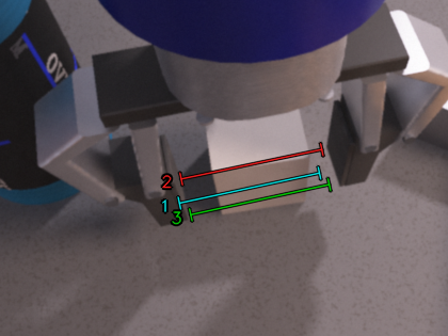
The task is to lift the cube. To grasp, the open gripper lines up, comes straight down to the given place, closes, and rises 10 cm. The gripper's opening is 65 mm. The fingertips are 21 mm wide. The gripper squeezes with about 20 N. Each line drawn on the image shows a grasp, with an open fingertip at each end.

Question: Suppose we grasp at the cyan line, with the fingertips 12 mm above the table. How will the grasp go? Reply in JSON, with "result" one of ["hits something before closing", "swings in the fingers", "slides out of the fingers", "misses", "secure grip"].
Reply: {"result": "secure grip"}
